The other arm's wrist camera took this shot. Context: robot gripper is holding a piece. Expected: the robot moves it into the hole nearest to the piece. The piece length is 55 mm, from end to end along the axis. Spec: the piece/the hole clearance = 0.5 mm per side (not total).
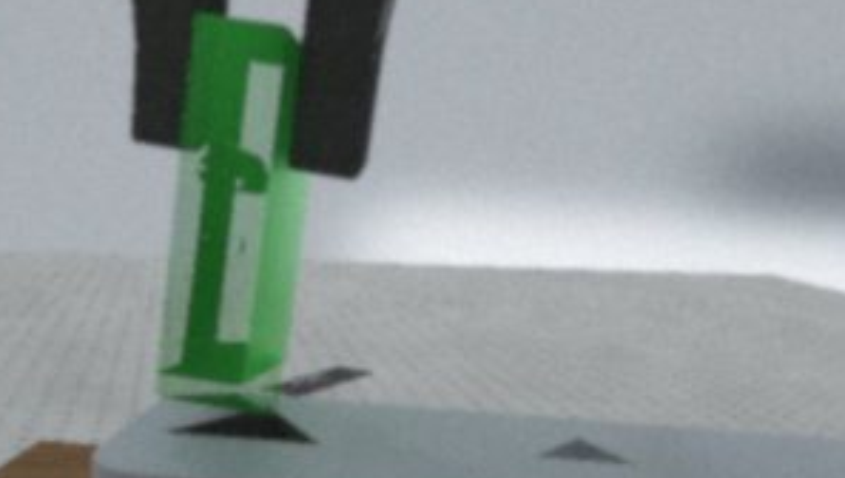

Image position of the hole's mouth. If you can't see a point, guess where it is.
[250, 426]
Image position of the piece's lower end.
[223, 401]
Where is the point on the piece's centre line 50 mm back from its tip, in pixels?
[263, 79]
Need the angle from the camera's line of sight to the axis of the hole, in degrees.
75°
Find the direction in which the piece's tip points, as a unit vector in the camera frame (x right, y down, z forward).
[-0.14, 0.97, 0.21]
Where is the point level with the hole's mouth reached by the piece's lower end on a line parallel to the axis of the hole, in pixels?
[223, 417]
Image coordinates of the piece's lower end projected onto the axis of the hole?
[250, 410]
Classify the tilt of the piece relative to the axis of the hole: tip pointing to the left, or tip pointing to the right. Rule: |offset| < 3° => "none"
Left
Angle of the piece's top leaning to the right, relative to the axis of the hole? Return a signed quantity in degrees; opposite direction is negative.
6
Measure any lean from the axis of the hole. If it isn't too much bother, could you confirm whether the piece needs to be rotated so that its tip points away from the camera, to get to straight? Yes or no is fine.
Yes
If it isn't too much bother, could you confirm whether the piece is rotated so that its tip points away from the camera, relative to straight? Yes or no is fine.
No
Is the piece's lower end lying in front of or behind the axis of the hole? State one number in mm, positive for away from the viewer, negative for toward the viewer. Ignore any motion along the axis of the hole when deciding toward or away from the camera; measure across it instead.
5.4
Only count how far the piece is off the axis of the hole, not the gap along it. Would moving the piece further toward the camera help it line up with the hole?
Yes
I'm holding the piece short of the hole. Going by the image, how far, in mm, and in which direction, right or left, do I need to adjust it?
4.3 mm, right
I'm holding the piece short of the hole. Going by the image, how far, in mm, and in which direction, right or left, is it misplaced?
4.3 mm, left
